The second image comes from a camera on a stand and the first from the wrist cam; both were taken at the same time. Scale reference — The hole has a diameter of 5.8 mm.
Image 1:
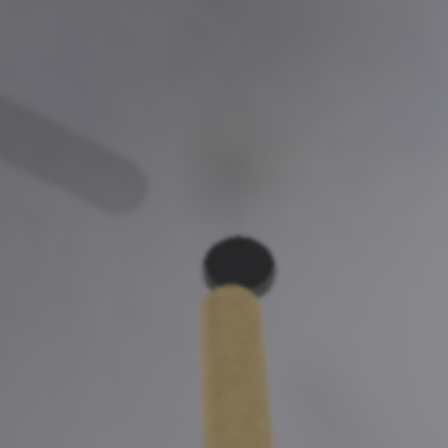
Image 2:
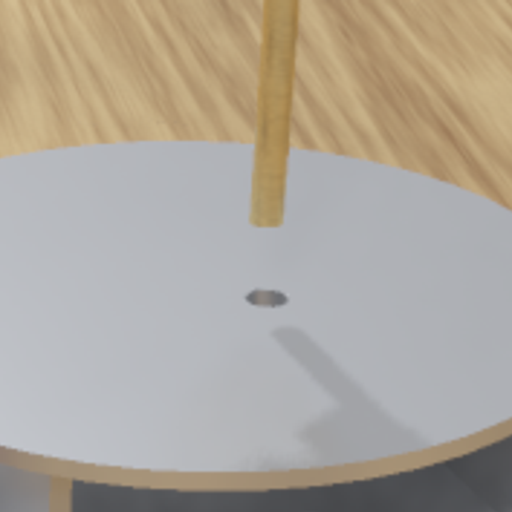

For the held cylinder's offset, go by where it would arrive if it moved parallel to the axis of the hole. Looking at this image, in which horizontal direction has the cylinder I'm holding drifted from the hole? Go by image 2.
To the left.
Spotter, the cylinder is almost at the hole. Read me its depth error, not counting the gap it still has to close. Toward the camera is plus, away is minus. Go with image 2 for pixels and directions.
+1.9 mm
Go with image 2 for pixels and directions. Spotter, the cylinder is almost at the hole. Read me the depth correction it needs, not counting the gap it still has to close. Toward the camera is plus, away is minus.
-1.9 mm
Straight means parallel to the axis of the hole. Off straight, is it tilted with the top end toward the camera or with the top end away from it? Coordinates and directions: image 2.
Top away
